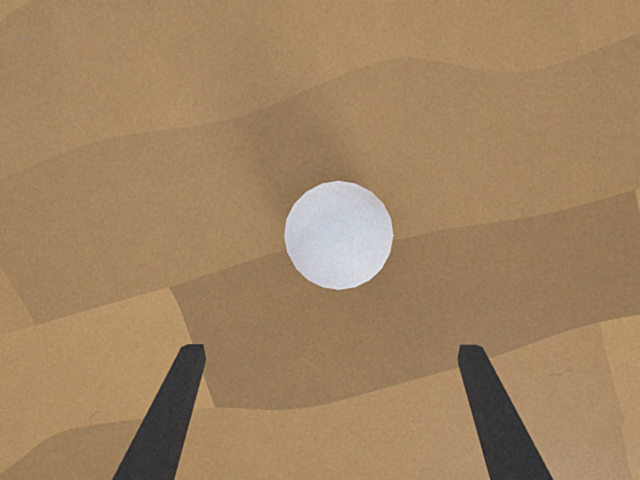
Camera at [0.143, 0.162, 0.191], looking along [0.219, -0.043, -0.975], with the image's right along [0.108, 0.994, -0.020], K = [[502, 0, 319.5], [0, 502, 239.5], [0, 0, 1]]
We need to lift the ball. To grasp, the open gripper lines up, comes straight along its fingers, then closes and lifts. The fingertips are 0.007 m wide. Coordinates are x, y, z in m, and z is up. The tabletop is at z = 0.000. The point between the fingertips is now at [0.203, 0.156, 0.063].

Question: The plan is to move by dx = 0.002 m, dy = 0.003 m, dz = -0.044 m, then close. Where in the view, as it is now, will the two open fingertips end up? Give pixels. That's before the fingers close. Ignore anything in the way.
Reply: [241, 301] and [435, 301]

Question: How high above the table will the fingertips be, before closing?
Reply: 0.019 m

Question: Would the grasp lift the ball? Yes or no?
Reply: No
